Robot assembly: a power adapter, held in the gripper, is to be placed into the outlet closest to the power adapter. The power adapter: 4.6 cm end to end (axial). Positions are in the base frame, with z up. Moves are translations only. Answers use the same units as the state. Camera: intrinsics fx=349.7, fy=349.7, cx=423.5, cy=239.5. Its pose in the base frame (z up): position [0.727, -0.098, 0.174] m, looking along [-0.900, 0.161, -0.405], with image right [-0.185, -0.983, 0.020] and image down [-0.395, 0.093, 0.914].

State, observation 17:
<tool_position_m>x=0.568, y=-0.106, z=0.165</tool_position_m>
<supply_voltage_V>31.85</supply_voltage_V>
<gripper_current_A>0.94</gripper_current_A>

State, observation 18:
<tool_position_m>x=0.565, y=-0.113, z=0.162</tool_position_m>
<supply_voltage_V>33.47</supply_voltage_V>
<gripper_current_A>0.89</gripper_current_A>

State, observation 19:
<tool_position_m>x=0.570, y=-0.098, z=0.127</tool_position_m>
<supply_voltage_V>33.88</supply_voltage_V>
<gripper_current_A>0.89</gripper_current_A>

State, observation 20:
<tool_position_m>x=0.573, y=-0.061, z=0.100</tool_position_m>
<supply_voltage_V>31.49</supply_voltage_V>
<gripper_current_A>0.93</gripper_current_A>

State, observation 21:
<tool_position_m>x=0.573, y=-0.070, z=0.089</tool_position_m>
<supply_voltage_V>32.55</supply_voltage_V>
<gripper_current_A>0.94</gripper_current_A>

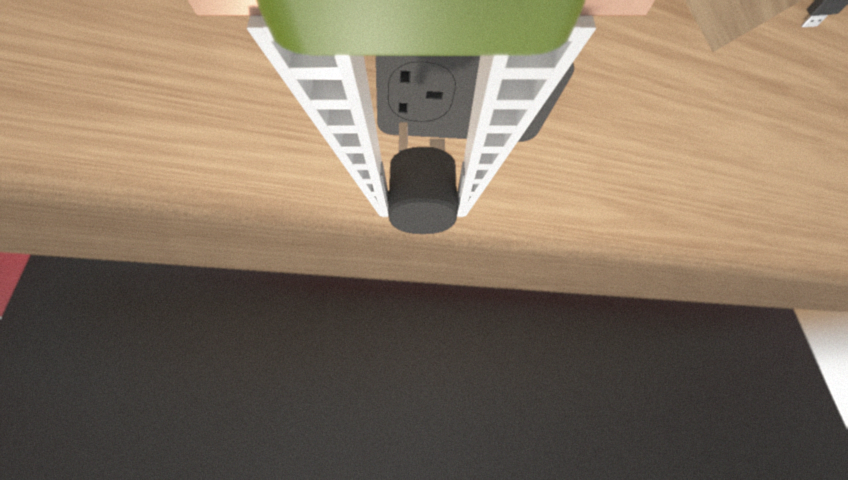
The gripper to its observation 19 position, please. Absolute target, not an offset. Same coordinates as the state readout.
x=0.570, y=-0.098, z=0.127
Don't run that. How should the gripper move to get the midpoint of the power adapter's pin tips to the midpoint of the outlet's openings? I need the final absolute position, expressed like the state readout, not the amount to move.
x=0.574, y=-0.070, z=0.058
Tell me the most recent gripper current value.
0.94 A
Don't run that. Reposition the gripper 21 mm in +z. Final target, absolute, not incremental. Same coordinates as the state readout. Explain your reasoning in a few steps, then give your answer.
Now at x=0.573, y=-0.070, z=0.089
Move by x=0.000, y=0.000, z=0.021
x: 0.573 + 0.000 = 0.573
y: -0.070 + 0.000 = -0.070
z: 0.089 + 0.021 = 0.110
Answer: x=0.573, y=-0.070, z=0.110
